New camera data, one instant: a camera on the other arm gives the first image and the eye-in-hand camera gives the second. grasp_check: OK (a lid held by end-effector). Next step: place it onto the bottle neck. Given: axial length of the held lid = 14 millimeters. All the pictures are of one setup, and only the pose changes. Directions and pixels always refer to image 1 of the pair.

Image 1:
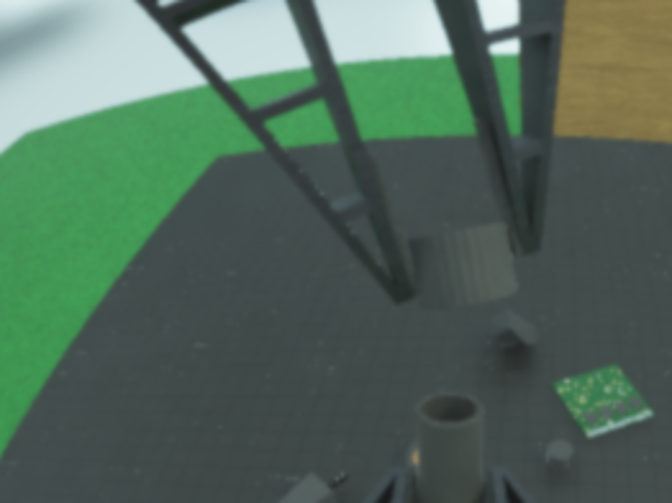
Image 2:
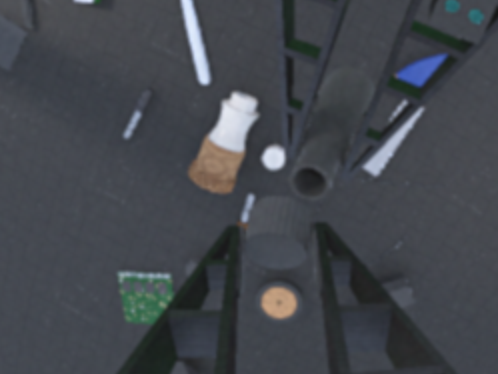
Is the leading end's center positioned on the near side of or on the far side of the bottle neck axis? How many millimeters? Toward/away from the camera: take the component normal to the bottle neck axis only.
Near side, 1 mm
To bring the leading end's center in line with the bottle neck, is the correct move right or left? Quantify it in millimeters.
Left, 4 mm

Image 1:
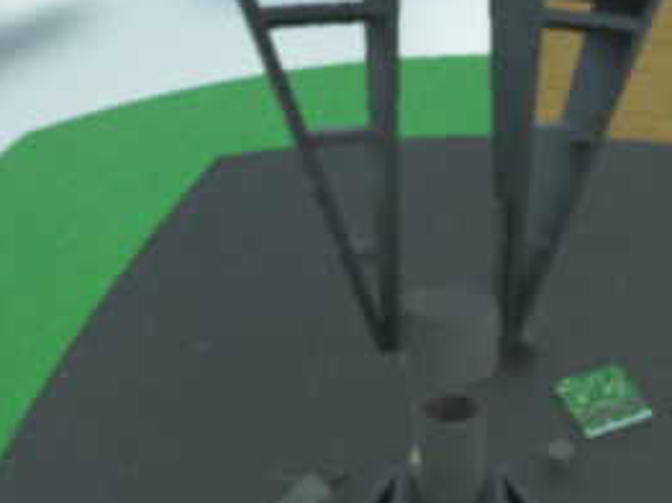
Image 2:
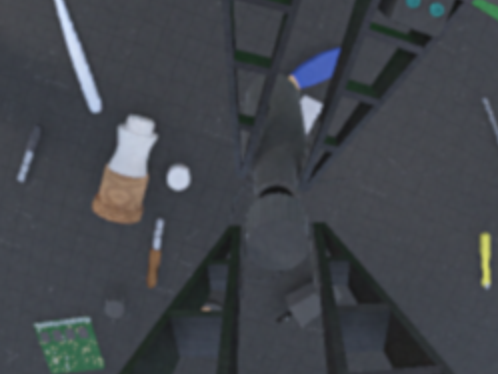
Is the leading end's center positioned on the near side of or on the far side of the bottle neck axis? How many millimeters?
0 mm
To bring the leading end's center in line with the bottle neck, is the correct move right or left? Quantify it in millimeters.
0 mm

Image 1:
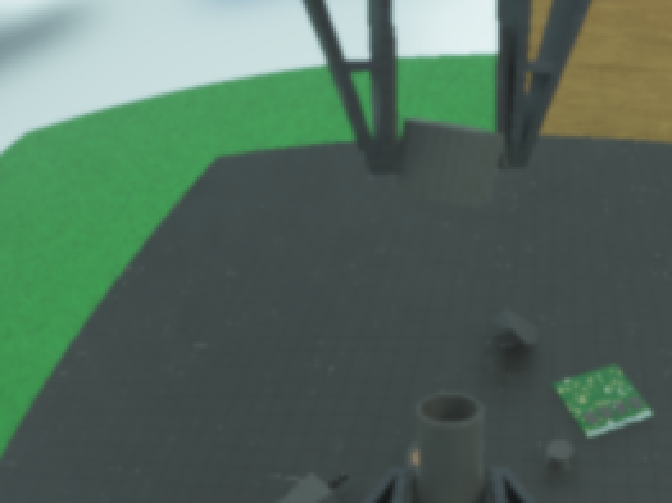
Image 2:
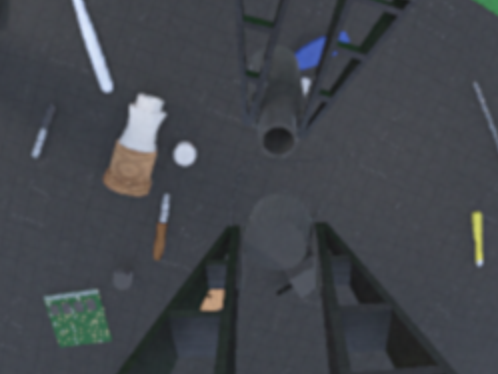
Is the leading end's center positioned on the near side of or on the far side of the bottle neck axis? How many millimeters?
Far side, 5 mm
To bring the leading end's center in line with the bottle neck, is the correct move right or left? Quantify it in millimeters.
Right, 2 mm

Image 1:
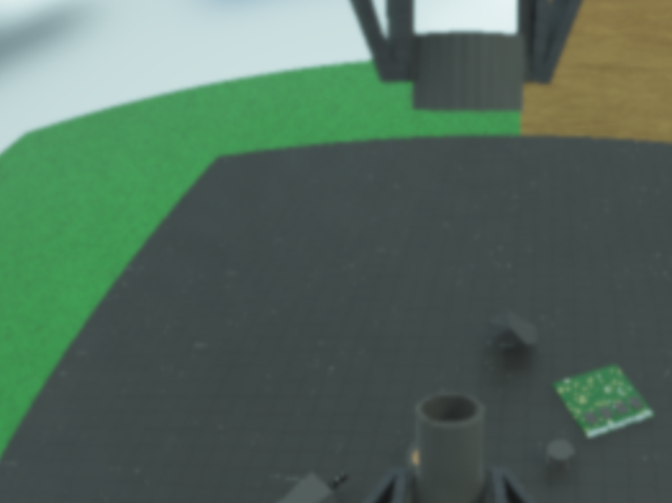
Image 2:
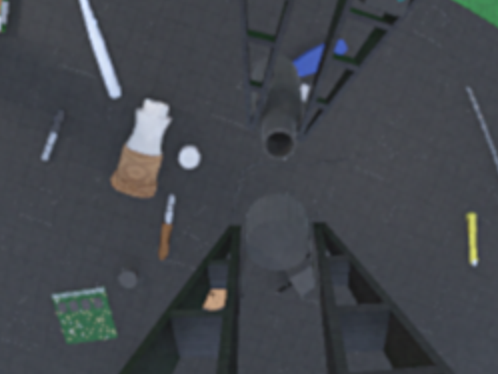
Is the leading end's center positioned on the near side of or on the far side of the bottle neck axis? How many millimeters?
Near side, 3 mm
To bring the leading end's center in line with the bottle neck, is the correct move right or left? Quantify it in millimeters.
Left, 3 mm

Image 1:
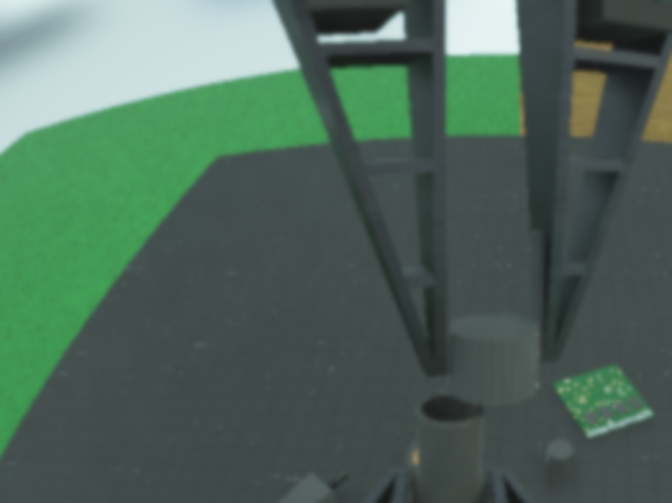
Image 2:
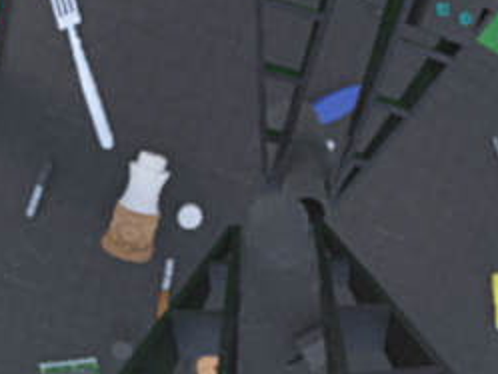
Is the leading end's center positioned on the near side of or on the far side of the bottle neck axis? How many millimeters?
Far side, 3 mm
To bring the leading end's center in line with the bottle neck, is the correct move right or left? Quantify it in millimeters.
Left, 9 mm
